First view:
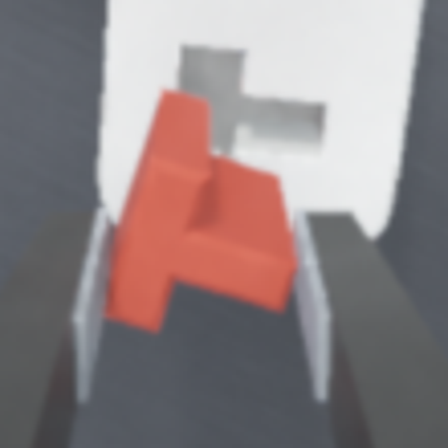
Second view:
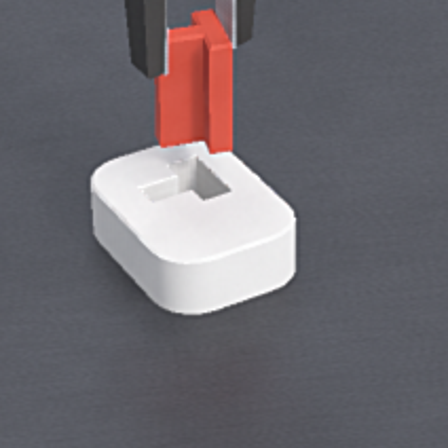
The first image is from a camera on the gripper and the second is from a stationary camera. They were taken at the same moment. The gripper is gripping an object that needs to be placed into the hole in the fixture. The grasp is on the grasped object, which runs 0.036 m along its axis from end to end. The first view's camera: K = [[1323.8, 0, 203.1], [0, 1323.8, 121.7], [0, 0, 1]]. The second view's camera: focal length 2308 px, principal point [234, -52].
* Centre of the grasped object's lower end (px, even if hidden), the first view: [206, 171]
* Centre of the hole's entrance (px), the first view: [249, 124]
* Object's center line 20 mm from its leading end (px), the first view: [207, 218]
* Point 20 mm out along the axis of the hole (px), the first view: [250, 178]
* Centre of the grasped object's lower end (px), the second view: [191, 138]
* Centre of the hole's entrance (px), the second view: [180, 183]
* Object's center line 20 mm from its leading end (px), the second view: [190, 79]
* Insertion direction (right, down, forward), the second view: [0.03, 0.89, 0.45]
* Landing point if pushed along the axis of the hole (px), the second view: [192, 173]
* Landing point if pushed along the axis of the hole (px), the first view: [208, 142]

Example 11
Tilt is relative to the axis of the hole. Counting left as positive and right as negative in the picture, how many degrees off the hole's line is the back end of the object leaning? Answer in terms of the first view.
-2°

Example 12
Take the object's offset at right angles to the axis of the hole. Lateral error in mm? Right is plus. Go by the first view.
-5.6 mm

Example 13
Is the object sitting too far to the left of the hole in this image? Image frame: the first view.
Yes

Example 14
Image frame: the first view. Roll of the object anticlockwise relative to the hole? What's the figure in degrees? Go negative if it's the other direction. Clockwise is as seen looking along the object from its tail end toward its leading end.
-13

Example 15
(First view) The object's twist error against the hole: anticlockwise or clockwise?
The twist error is clockwise.

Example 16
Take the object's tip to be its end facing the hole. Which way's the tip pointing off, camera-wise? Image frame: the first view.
Away from the camera.

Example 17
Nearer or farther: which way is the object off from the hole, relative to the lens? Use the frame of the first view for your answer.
Farther

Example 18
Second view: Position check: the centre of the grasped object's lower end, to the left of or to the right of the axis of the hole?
Right

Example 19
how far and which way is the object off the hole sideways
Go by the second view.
3.4 mm right

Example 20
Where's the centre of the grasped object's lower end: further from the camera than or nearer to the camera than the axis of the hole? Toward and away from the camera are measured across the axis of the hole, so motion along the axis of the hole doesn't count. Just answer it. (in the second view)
Further

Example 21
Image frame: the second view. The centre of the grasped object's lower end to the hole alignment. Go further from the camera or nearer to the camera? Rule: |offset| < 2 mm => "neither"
Nearer
